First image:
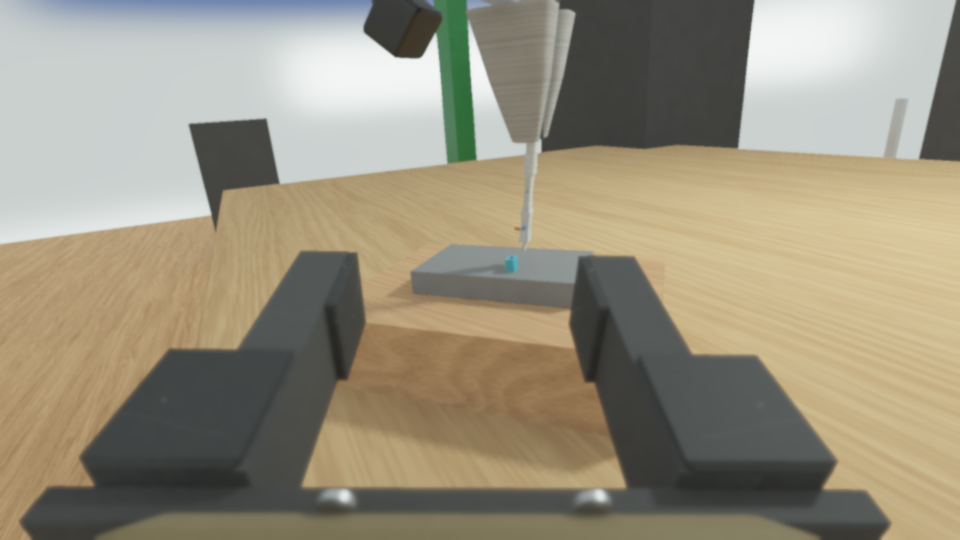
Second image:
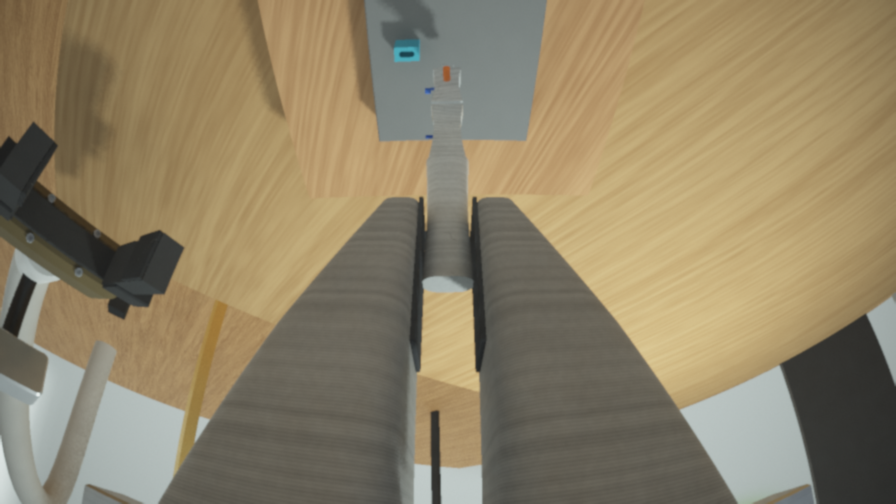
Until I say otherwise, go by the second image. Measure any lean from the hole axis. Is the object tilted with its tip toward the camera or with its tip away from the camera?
It's tilted 7° with its tip toward the camera.
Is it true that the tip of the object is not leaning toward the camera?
No
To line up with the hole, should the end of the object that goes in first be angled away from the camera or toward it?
away
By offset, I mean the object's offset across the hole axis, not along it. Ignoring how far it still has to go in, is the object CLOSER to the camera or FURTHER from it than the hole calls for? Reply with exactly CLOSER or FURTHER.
FURTHER
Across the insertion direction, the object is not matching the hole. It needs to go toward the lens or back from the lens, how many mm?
Toward the lens, 2.8 mm.
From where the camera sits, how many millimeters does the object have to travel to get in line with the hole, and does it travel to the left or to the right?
12.0 mm, to the left
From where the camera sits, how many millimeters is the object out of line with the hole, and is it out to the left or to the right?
12.0 mm, to the right
